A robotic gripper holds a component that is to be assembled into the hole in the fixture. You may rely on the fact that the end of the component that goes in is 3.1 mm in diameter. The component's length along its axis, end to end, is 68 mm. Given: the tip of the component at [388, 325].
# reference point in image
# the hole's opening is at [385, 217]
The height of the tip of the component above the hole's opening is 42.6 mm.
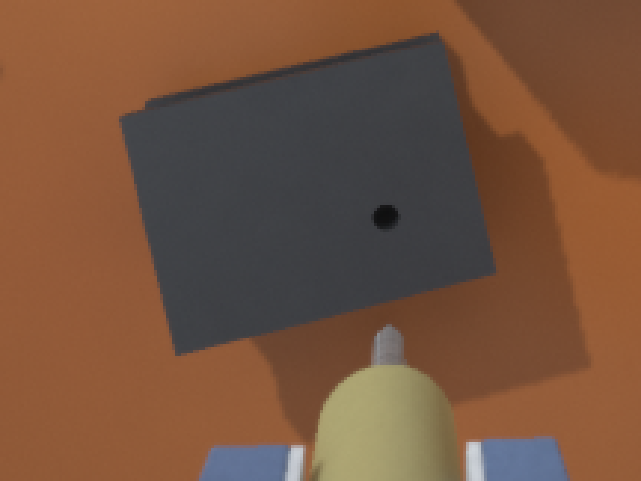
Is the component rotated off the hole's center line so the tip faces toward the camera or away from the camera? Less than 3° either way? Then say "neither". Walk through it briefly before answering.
If it were straight, the component would be seen about 21° from end-on
It's seen about 21° from end-on
Its rear end leans 21 - 21 = 0°
So: neither
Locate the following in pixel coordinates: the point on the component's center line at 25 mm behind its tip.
[386, 442]
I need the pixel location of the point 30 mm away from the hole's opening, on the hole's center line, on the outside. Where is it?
[383, 284]
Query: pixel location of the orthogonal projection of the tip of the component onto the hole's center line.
[381, 323]
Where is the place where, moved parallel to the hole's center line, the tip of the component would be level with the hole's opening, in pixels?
[391, 218]
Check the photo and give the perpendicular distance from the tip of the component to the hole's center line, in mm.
0.8 mm
